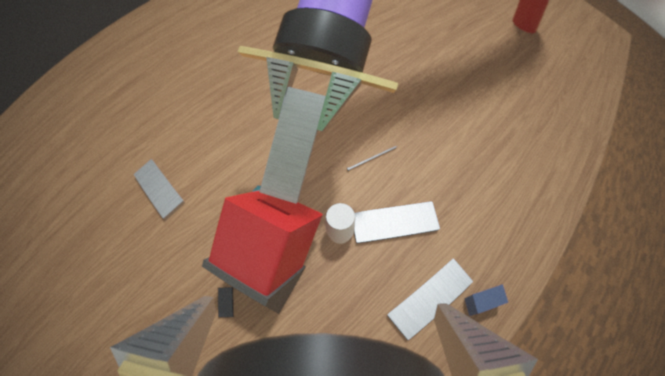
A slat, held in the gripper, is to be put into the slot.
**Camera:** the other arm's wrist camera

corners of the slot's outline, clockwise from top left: (255, 199), (260, 198), (291, 214), (288, 215)
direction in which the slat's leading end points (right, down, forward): [-0.27, 0.96, 0.12]
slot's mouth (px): (273, 206)
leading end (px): (278, 197)
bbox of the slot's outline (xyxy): [255, 198, 291, 215]

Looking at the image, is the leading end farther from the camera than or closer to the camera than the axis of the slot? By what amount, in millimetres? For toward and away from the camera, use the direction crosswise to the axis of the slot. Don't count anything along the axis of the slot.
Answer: Hard to tell from this view: somewhere between 7.0 mm closer and 5.0 mm farther. A closer look or another angle would help.
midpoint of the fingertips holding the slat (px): (298, 124)

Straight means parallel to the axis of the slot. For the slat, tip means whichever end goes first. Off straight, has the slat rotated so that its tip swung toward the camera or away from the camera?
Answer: Toward the camera

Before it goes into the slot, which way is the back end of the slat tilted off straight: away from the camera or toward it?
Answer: The back end is tilted 4.8° away from the camera.
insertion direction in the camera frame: [-0.35, 0.92, 0.19]
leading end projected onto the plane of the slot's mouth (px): (274, 209)
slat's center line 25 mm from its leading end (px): (286, 167)

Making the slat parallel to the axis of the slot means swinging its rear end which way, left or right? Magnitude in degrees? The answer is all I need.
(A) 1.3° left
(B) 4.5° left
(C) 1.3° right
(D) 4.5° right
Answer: D

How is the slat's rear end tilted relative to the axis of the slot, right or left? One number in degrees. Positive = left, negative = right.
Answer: 4.5

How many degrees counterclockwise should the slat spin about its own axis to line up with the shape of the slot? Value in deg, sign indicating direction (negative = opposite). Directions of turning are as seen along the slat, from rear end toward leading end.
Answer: -11.8

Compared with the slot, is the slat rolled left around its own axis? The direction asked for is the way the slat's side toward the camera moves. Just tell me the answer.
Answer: no
